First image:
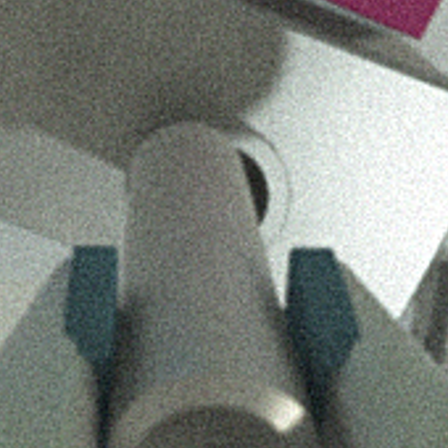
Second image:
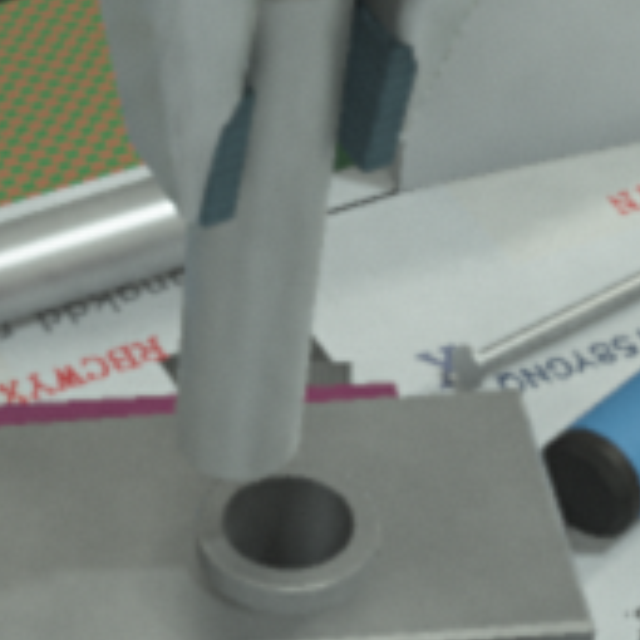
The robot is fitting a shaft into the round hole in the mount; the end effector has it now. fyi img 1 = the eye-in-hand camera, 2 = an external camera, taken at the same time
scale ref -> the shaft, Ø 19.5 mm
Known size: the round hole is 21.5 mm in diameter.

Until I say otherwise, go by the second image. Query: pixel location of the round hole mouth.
x=287, y=521
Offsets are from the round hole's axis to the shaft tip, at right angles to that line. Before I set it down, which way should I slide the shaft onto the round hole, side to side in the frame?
Right
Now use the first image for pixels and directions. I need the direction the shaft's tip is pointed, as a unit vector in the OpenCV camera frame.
[0.10, -0.36, 0.93]
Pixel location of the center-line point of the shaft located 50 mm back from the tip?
x=196, y=290
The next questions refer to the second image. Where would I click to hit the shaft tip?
x=235, y=442
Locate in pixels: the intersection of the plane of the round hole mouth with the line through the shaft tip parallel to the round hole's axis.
x=233, y=503
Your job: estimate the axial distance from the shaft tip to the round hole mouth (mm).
13.4 mm
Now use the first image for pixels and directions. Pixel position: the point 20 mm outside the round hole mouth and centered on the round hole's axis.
x=218, y=227
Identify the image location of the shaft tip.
x=185, y=173
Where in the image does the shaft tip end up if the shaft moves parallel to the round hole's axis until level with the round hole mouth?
x=183, y=157
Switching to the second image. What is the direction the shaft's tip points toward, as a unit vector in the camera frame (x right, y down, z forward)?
[-0.01, 0.61, 0.79]
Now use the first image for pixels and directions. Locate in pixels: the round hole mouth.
x=212, y=198
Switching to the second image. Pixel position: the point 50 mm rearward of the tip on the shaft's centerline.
x=258, y=198
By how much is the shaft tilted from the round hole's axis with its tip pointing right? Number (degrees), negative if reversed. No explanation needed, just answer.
-2
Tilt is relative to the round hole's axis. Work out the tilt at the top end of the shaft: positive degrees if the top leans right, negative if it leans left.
+2°
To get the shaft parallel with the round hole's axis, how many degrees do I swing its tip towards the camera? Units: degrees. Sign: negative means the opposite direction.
4
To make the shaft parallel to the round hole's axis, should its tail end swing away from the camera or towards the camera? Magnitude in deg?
Away, 4 degrees
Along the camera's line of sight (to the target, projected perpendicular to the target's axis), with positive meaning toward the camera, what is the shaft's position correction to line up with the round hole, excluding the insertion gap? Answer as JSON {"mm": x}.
{"mm": 3.7}
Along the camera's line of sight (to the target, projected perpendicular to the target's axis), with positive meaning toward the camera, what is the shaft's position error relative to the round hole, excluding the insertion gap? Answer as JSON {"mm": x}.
{"mm": -3.7}
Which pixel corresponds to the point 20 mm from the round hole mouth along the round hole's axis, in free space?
x=293, y=430
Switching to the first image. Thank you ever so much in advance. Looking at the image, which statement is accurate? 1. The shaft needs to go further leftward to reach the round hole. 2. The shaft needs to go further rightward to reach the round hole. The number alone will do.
2
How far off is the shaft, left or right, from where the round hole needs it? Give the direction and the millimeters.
5.7 mm left
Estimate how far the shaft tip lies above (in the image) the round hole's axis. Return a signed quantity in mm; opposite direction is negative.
7.7
